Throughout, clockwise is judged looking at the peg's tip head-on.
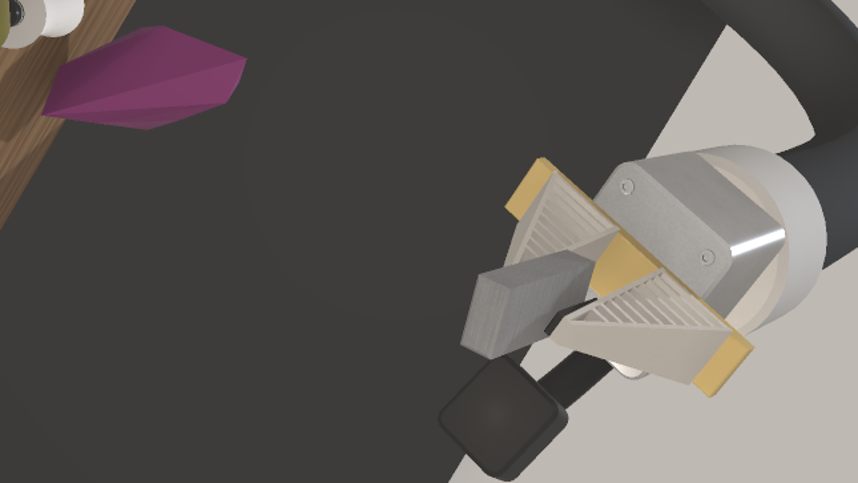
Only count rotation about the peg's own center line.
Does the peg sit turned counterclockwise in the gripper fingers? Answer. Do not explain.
yes
